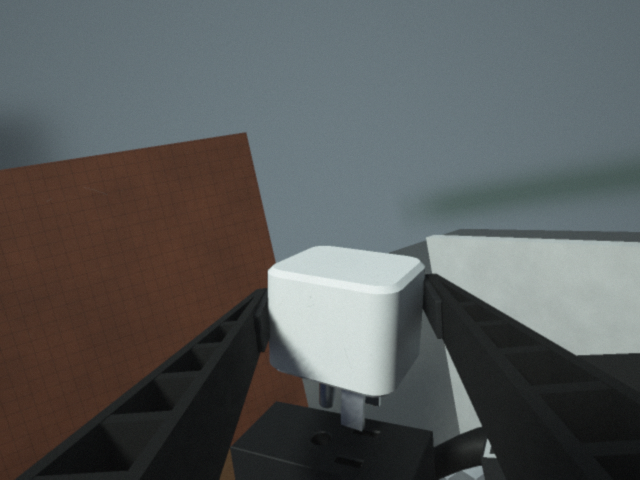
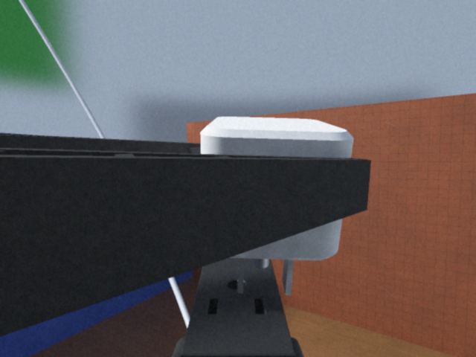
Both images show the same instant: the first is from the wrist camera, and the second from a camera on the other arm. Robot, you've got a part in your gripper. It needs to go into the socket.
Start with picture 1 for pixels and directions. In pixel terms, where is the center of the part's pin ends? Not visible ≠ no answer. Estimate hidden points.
(345, 410)
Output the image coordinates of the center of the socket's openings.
(339, 442)
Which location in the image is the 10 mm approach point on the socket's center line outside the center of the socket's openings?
(336, 409)
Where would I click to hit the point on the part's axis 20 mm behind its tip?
(346, 346)
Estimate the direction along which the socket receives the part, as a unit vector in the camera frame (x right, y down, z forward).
[0.10, 0.97, 0.20]
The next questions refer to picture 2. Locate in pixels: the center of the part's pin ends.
(262, 276)
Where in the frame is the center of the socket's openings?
(236, 294)
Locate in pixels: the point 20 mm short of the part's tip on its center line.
(265, 213)
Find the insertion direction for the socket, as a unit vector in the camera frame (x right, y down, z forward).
[0.00, 0.99, 0.17]
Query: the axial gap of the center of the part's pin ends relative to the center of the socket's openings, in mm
5.0
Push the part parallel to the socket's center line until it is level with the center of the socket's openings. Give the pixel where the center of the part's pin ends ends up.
(261, 291)
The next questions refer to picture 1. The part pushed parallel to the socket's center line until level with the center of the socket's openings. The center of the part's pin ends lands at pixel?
(346, 425)
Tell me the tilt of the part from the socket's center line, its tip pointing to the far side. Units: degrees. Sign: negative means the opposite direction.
2
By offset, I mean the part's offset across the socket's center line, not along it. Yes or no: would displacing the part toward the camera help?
Yes
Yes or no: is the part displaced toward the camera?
No
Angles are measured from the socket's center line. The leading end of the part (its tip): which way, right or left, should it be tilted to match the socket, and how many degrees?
Right, 6°
